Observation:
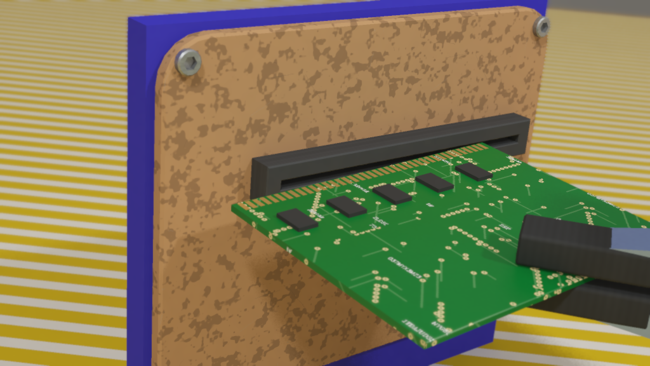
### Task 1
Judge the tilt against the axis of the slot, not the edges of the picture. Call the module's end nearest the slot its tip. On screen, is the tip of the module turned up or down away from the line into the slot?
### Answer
up
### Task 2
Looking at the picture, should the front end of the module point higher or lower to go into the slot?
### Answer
lower
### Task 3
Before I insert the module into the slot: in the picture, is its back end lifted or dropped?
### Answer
Dropped
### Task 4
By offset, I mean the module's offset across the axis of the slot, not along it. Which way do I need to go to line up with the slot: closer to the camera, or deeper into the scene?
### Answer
Deeper into the scene.
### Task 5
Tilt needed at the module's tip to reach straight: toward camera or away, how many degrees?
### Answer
Away, 3°
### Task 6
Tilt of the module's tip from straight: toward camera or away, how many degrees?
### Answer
Toward, 3°
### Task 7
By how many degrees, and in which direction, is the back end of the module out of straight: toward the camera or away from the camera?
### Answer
3°, away from the camera
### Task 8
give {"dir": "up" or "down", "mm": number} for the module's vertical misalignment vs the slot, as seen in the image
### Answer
{"dir": "down", "mm": 8}
